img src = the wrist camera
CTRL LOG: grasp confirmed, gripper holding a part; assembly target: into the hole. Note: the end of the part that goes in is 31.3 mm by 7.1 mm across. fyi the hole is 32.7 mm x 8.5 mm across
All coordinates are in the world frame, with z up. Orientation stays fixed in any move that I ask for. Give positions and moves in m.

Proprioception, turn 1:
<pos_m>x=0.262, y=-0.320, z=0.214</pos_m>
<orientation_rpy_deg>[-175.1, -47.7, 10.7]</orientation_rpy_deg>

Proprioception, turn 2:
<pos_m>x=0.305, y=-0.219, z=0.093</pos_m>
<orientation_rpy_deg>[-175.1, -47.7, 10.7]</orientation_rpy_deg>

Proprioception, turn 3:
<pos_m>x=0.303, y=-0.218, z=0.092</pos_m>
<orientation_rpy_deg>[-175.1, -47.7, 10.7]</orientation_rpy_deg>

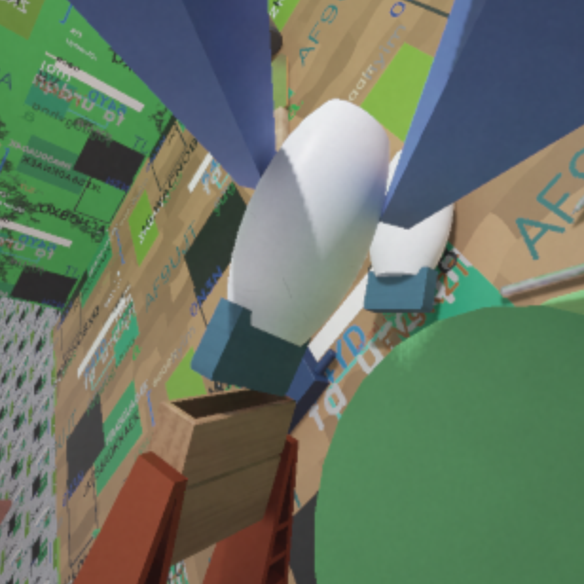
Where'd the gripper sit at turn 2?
x=0.305, y=-0.219, z=0.093
